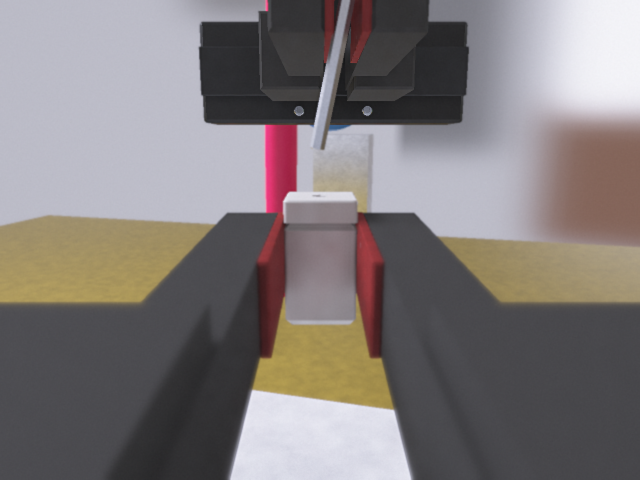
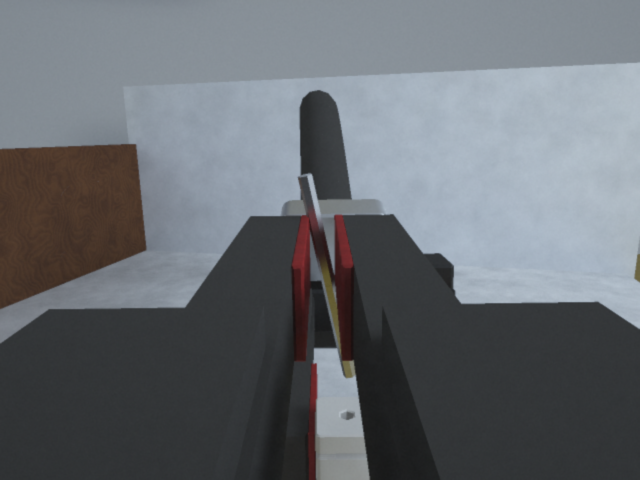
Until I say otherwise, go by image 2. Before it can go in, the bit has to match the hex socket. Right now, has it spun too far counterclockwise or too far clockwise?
counterclockwise

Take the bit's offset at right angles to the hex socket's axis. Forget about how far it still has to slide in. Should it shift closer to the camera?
Yes

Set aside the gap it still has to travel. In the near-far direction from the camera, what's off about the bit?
It's too far from the camera.

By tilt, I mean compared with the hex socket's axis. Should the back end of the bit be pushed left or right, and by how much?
Right, 12°

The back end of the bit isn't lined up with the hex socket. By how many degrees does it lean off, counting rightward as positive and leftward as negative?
-12°

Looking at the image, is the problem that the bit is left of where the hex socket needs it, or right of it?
It's right of it.

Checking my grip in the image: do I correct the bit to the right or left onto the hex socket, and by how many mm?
Left, 0.8 mm
